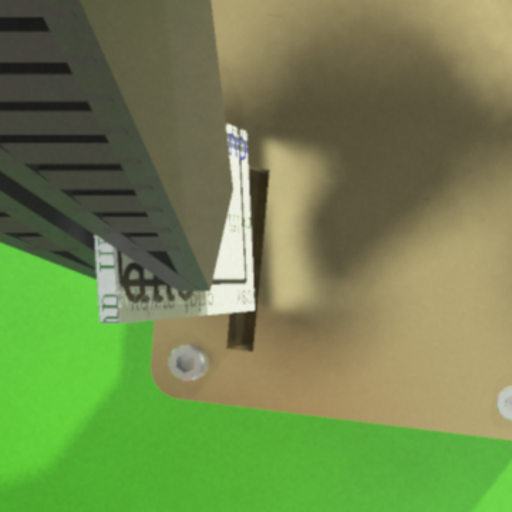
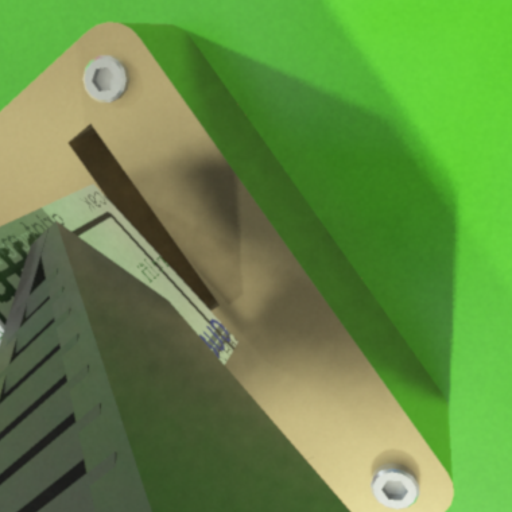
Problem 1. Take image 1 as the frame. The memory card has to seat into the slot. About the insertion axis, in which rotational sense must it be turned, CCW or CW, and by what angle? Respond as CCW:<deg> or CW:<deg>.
CW:7.7

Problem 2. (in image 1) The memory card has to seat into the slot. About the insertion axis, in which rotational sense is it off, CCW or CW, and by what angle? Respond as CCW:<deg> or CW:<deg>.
CCW:7.7

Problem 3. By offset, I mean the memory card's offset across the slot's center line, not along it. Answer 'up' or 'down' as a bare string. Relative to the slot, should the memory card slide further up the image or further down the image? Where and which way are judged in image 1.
down

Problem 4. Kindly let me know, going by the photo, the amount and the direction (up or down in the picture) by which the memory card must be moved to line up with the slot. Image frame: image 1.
Down, 5.2 mm

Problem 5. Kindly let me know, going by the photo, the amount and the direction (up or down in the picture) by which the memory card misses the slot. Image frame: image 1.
Up, 5.2 mm
